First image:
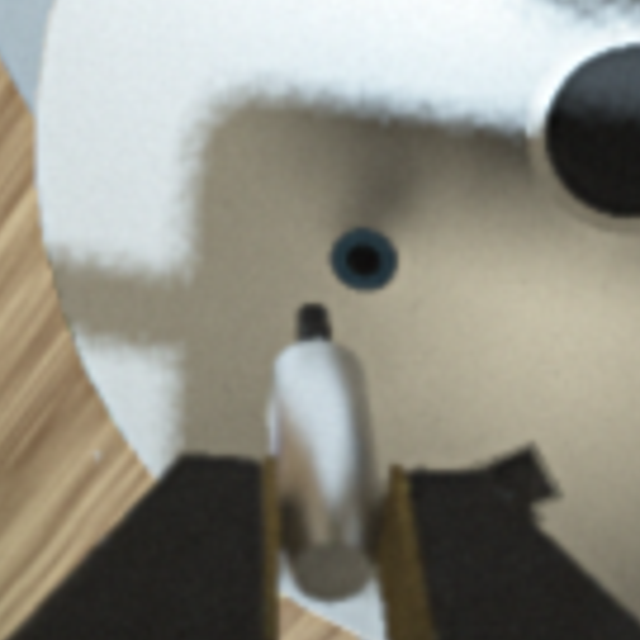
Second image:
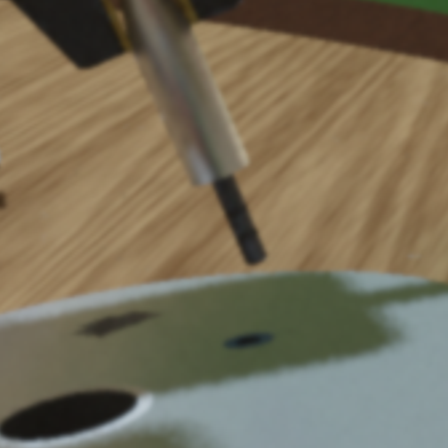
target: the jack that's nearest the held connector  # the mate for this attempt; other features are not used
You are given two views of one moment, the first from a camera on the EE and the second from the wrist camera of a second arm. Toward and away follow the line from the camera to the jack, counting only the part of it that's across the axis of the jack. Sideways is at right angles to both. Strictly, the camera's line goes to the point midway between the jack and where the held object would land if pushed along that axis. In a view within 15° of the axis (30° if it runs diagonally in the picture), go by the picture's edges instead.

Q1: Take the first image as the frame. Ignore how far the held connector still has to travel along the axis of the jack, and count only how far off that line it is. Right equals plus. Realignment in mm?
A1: 2.7 mm
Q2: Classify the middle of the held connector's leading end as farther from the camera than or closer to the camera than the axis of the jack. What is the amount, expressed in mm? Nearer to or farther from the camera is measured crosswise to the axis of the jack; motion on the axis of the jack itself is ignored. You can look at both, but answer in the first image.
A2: Farther, 3.2 mm
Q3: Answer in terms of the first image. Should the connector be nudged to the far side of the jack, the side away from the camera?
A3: No
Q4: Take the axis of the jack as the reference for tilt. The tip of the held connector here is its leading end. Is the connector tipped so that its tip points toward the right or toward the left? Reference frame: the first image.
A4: Its tip points toward the left.
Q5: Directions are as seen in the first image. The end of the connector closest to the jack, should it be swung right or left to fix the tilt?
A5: It should be swung right.
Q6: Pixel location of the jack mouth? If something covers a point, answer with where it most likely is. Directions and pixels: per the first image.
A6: (364, 260)
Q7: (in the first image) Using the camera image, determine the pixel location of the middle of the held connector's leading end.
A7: (312, 315)
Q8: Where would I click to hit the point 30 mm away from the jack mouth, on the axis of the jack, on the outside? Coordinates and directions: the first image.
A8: (311, 390)
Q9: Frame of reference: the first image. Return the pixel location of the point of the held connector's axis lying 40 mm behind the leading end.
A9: (329, 550)
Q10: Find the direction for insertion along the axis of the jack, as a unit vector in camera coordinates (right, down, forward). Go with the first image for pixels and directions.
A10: [0.20, -0.22, 0.95]
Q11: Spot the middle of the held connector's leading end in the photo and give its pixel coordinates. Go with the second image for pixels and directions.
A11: (257, 262)
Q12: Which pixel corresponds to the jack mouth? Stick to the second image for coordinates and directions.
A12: (248, 340)
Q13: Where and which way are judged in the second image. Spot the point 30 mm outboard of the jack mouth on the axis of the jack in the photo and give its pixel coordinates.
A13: (212, 135)
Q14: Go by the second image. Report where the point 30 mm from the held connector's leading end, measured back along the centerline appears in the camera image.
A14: (175, 70)
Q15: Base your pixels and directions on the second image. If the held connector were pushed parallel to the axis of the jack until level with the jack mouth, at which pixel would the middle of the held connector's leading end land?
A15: (269, 332)
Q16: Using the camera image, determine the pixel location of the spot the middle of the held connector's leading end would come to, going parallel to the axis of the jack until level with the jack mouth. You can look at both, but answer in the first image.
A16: (330, 275)
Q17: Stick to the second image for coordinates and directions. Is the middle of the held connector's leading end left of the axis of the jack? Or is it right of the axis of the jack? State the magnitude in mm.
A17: Right, 3.2 mm
